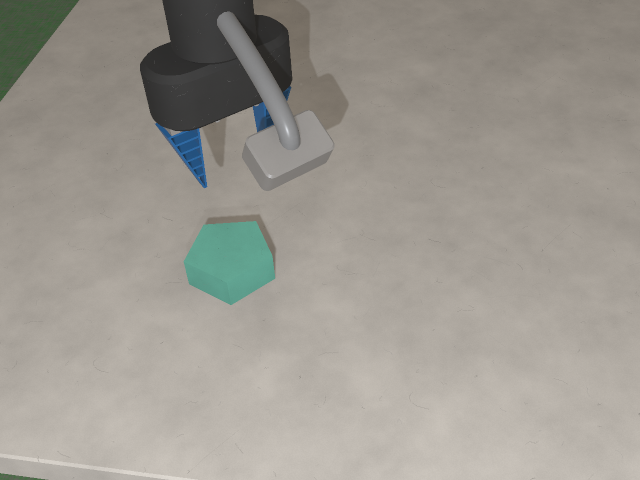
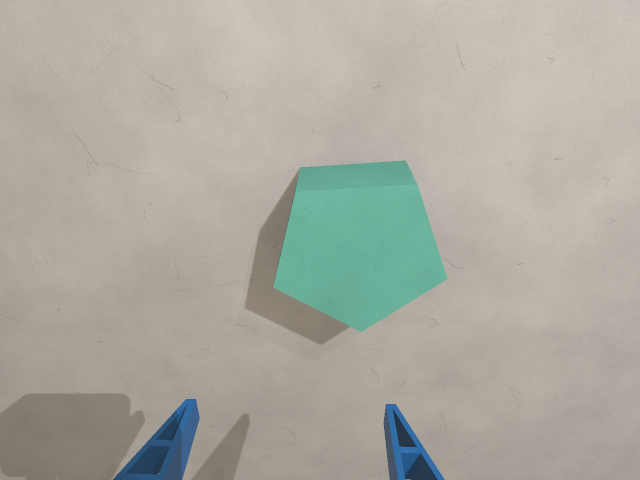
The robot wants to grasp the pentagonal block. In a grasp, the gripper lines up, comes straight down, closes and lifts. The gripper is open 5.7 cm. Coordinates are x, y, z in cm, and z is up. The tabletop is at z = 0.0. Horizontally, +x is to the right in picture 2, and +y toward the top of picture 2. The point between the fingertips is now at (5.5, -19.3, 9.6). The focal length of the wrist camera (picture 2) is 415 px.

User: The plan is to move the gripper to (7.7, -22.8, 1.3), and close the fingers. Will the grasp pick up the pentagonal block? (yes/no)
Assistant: no

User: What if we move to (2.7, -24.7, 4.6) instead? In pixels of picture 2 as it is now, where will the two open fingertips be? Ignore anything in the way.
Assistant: (186, 396) and (306, 399)

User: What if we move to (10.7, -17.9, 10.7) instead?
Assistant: (377, 413) and (595, 419)

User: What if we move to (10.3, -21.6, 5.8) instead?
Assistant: (349, 372) and (488, 375)
